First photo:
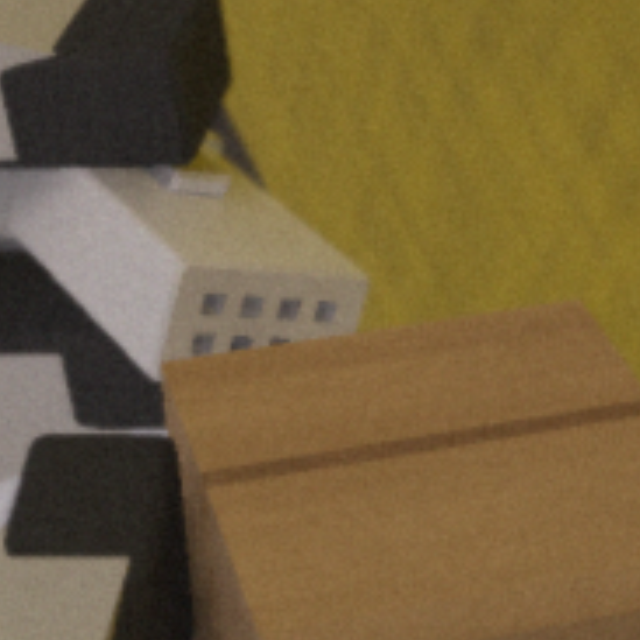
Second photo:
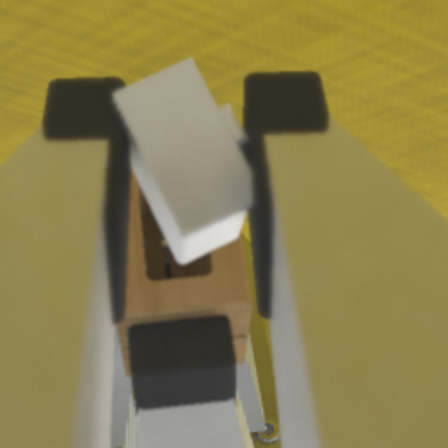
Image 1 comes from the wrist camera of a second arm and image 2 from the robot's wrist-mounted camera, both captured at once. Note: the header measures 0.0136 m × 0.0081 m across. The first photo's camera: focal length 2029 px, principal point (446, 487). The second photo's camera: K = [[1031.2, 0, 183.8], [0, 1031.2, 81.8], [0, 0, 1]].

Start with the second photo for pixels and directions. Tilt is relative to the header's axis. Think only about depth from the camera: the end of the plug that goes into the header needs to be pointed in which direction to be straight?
Toward the camera

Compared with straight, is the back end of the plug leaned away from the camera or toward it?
Toward the camera

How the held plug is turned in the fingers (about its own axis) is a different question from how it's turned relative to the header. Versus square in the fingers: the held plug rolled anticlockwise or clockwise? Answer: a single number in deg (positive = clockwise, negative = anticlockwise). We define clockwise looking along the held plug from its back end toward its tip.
-24.4

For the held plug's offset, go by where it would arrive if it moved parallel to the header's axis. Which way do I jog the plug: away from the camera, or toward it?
away

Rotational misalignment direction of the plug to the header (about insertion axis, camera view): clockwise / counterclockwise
counterclockwise

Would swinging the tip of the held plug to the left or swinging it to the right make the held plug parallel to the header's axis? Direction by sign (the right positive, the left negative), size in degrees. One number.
0.7
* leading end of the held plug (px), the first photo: (264, 328)
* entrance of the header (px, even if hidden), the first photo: (376, 460)
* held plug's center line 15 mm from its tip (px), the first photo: (154, 227)
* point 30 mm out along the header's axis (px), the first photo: (254, 212)
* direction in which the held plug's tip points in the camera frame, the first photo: [0.52, 0.48, -0.71]
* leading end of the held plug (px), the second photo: (184, 198)
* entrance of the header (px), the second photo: (174, 227)
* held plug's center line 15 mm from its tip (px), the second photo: (185, 167)
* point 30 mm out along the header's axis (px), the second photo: (169, 98)
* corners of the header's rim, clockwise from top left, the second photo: (137, 181), (200, 175), (213, 275), (146, 282)
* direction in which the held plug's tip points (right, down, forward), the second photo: [-0.01, 0.31, 0.95]
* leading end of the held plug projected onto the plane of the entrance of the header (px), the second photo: (185, 248)
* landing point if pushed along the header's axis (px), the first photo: (321, 453)
